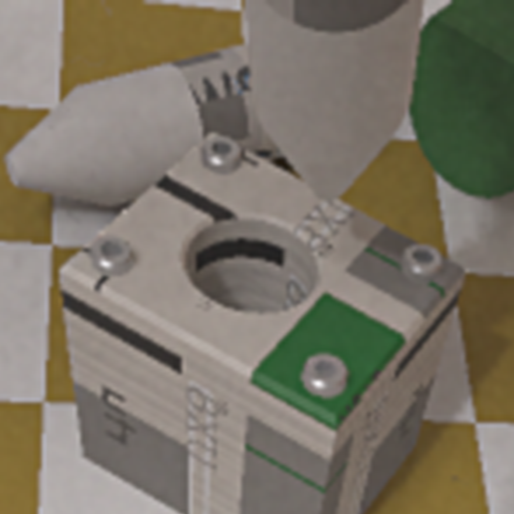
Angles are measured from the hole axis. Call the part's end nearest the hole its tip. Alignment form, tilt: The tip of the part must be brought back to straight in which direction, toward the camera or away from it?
The tip must be brought back 22.1° toward the camera.
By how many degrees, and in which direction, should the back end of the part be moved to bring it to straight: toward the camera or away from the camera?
22.1°, away from the camera
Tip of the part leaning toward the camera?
No
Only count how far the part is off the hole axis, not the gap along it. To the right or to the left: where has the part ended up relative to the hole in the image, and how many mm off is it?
To the right, 10 mm
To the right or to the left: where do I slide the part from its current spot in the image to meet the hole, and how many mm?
To the left, 10 mm
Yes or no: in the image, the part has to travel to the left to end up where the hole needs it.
Yes
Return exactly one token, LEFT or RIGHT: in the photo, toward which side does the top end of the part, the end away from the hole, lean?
LEFT
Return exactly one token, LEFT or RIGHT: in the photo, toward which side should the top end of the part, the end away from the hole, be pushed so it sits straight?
RIGHT
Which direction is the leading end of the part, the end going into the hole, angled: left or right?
right
